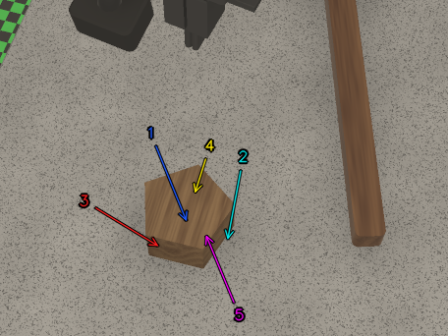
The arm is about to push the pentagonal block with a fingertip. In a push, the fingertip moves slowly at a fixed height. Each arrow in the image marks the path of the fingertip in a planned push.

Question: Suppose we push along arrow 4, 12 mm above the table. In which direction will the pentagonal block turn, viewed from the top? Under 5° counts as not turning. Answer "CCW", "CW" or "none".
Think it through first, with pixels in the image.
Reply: The push goes from (205, 158) to (195, 191).
In the image, it goes mostly down.
The center of mass is at (186, 217).
The push's line passes through the center of mass.
Pushing down, through the center of mass, slides it with almost no turn.
Answer: none
